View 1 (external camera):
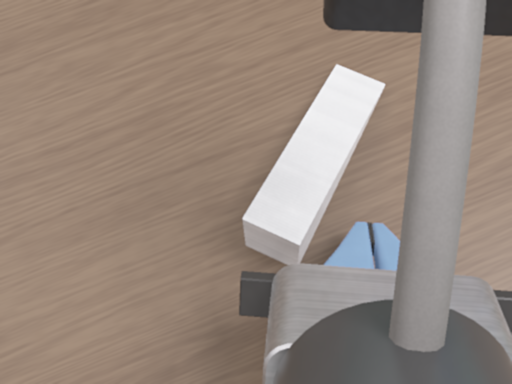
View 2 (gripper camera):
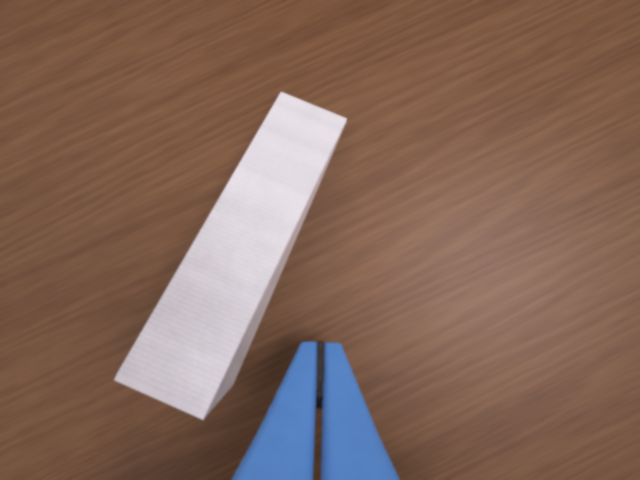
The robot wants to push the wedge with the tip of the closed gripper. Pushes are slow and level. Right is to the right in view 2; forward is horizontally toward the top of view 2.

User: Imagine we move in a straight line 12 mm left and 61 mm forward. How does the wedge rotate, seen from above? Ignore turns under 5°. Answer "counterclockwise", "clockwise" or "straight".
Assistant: counterclockwise

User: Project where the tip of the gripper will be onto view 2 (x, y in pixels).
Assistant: (281, 150)

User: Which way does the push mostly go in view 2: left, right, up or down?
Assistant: up

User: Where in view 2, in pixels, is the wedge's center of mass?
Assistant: (234, 272)

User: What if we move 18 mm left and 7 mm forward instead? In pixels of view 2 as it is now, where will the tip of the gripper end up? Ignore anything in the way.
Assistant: (262, 323)

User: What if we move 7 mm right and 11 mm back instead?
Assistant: (345, 383)
